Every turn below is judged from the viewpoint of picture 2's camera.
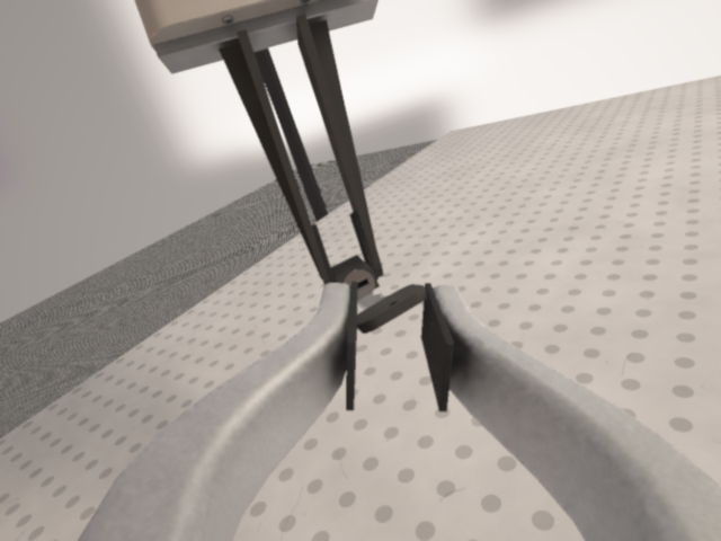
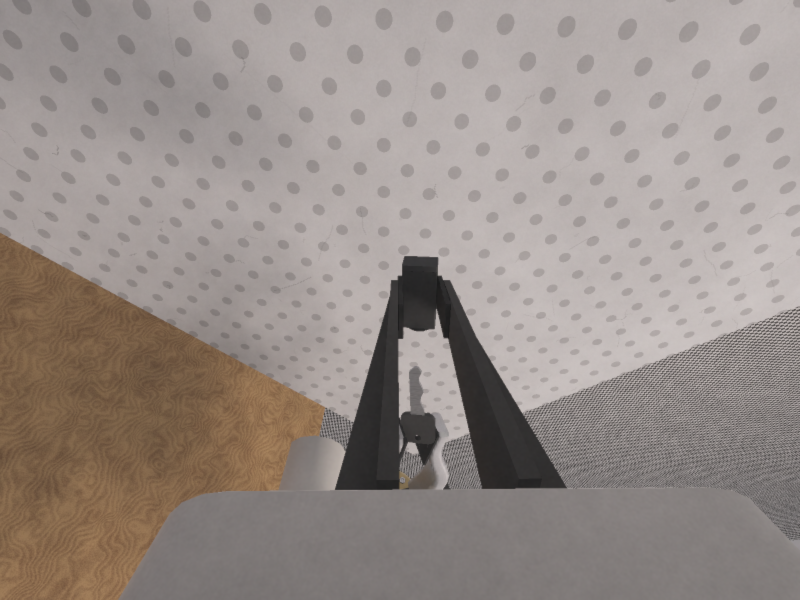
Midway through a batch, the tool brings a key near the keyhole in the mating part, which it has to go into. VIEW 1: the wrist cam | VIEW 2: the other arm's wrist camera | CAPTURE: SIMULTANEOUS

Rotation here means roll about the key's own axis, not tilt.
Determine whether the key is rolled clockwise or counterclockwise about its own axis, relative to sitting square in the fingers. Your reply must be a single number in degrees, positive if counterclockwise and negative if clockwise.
-31
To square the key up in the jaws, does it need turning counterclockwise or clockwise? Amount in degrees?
Counterclockwise, 31°
